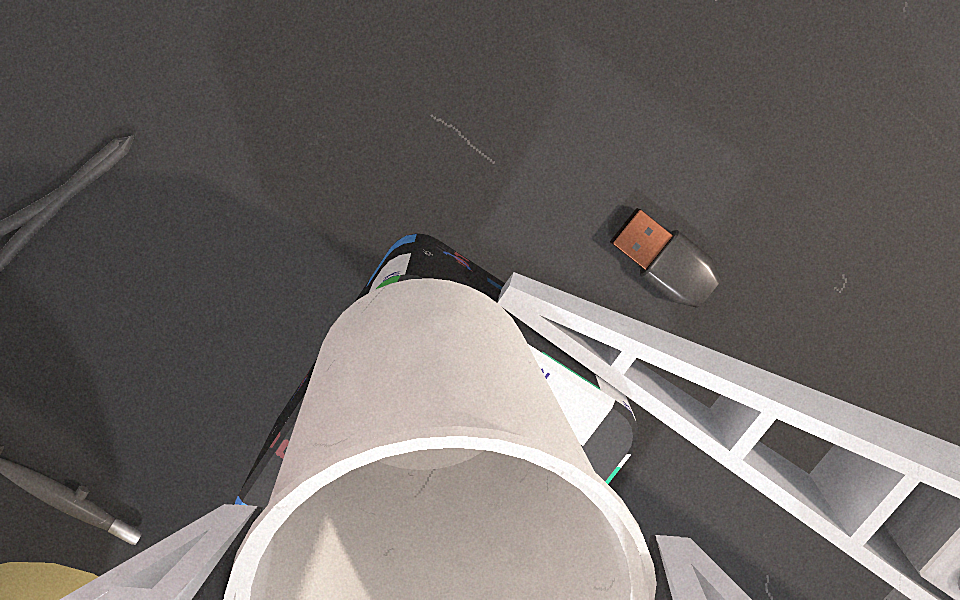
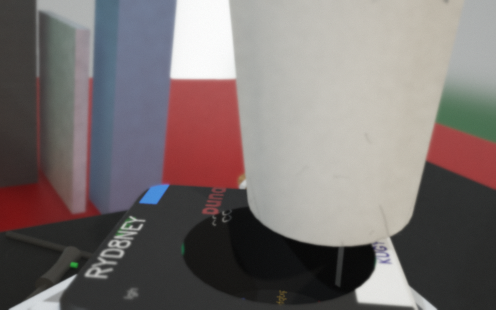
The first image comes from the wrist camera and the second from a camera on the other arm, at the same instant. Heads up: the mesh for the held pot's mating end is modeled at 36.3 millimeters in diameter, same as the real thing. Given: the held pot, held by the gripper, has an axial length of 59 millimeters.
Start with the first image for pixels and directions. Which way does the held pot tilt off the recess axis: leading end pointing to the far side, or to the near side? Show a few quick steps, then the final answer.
If it were straight, the held pot would be seen about 22° from end-on
It's seen about 27° from end-on
Its tail end leans 27 - 22 = 5° to the far side, so its leading end points to the near side
=> near side
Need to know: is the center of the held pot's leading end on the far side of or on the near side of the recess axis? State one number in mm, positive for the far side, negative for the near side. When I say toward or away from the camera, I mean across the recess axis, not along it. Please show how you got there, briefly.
The first image: leading end at [424, 379], recess at [461, 456]
The second image: leading end at [328, 197], recess at [278, 245]
Let g be the gap along the axis, d the offset away from the first image's camera, and s the offset to the right in the first image
s ≈ -7.5 mm
In the first image it looks -12.7 mm out along the axis: 0.44 g + 0.9 d + 0.05 s = -12.7
In the second image it looks 11.3 mm out along the axis: 0.87 g - 0.23 d - 0.43 s = 11.3
Solving: g = 5.0 mm, d = -16.1 mm
=> -16.1
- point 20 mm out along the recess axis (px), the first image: [460, 513]
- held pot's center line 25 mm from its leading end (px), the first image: [431, 457]
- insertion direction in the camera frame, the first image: [-0.01, -0.28, 0.96]
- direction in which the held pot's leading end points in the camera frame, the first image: [-0.10, -0.37, 0.92]
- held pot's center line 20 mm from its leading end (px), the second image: [333, 114]
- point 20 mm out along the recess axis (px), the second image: [283, 151]
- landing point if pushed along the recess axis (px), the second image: [326, 217]
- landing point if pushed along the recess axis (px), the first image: [426, 368]
